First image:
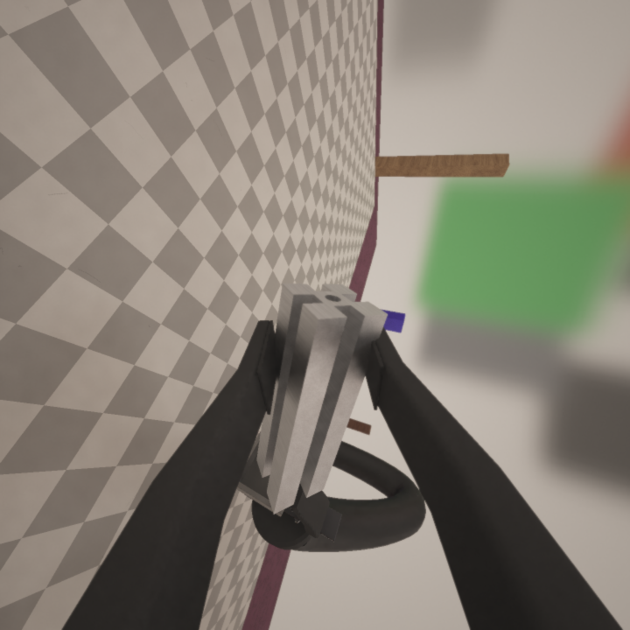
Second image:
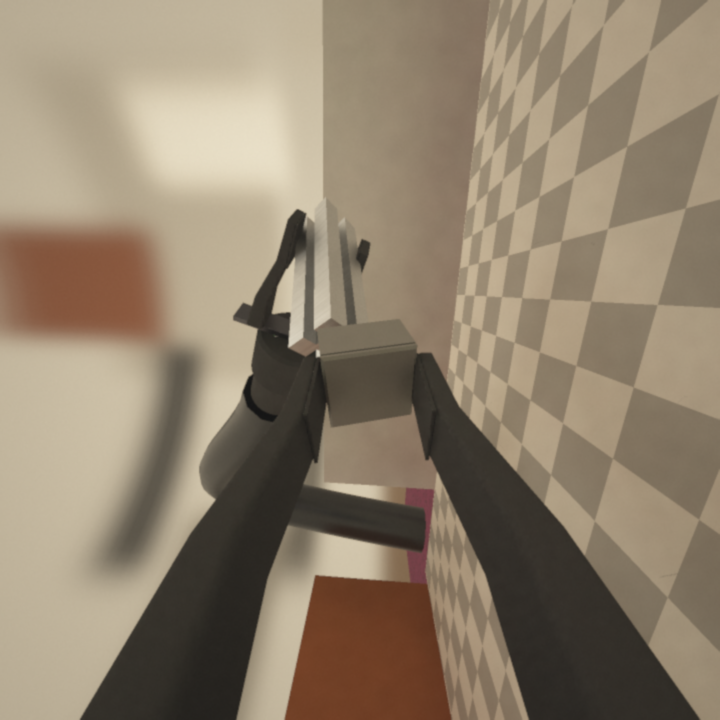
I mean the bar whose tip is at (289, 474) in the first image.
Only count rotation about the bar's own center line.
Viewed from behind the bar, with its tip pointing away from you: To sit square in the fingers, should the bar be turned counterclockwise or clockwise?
clockwise

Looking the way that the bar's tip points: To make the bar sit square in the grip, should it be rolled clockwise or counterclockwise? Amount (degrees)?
28° clockwise

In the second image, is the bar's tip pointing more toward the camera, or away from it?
toward
